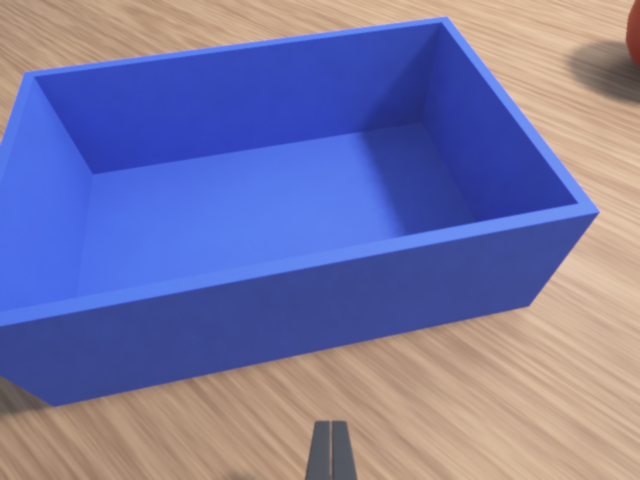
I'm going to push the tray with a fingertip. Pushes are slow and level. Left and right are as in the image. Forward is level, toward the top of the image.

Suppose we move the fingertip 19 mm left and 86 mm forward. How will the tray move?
It slides along with almost no turn.

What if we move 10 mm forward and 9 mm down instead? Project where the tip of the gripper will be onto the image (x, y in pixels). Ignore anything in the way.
(330, 398)

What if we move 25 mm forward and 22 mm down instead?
(329, 363)

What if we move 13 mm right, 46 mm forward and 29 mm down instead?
(365, 314)

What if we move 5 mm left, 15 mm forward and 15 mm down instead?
(313, 386)

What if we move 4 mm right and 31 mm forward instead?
(343, 313)

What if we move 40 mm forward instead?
(328, 286)

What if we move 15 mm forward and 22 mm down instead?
(330, 396)
